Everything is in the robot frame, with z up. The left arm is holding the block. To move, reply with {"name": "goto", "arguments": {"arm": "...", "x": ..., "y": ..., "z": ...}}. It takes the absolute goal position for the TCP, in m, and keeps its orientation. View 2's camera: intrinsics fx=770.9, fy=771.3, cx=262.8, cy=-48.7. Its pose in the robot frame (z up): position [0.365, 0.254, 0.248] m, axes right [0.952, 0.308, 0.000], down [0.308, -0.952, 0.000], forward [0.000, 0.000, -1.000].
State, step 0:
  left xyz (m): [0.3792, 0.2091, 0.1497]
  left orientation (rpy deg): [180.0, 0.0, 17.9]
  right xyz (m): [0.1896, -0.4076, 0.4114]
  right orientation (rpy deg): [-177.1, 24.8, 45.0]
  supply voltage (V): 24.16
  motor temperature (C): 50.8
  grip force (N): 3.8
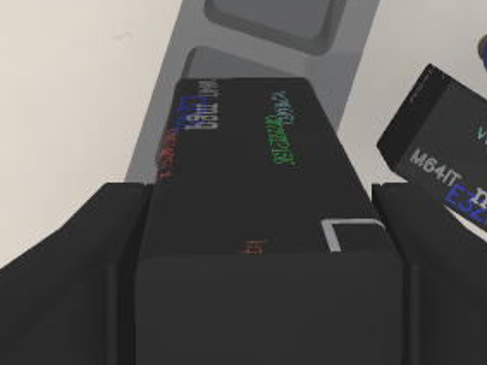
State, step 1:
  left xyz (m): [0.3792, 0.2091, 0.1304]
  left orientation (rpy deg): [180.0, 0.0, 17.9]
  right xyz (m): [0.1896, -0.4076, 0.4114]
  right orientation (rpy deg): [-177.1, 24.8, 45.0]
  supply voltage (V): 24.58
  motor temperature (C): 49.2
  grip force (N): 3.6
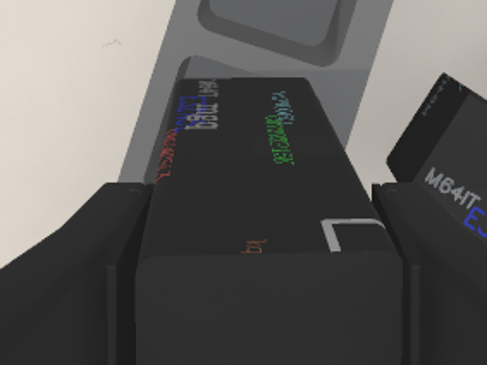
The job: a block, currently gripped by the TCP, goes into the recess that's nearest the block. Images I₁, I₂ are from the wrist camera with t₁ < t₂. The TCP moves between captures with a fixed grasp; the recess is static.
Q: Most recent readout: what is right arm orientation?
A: [-177.1, 24.8, 45.0]
